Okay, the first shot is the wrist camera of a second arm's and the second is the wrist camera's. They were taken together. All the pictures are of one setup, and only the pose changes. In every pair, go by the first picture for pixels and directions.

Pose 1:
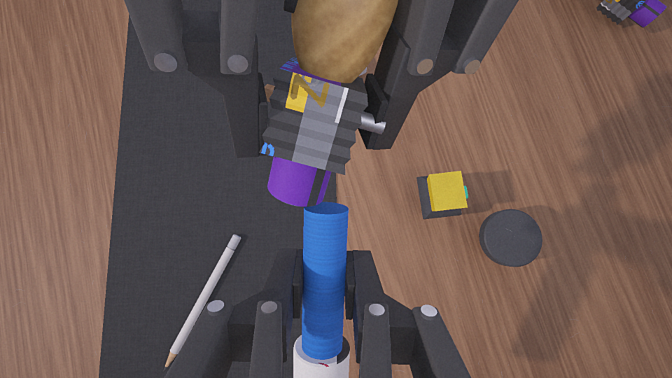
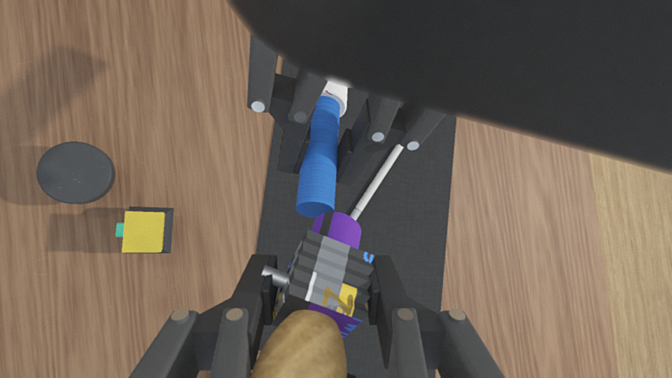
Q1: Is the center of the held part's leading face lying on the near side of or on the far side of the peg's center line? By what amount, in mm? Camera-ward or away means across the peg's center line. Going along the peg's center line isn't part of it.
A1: 3.7 mm to the far side
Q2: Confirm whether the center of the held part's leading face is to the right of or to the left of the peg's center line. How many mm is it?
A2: 10.9 mm left
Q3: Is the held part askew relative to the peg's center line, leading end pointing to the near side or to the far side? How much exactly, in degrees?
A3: 16 degrees to the far side

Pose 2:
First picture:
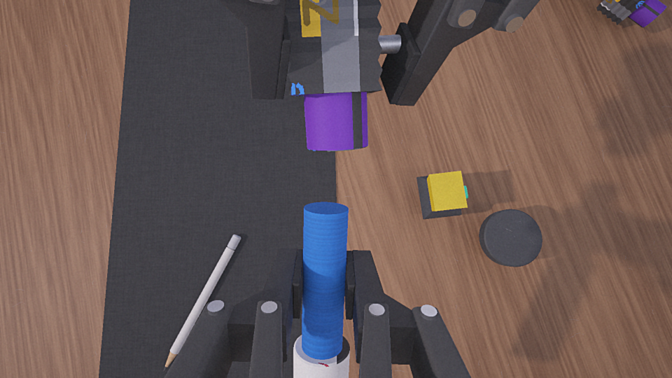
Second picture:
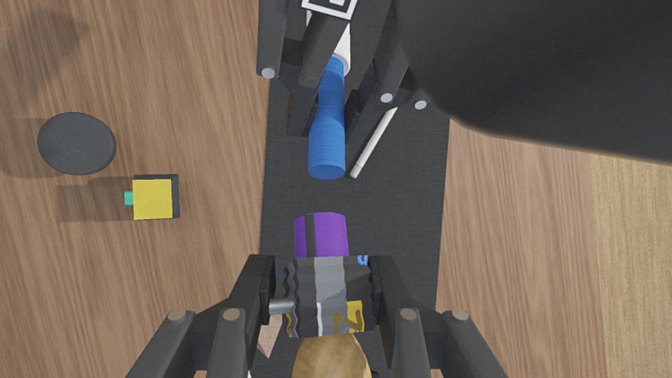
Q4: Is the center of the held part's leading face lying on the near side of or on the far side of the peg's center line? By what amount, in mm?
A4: 1.5 mm to the near side
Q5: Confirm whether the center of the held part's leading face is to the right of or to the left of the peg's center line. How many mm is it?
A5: 3.2 mm right
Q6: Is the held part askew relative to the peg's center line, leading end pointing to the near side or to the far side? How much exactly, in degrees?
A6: 1 degree to the far side
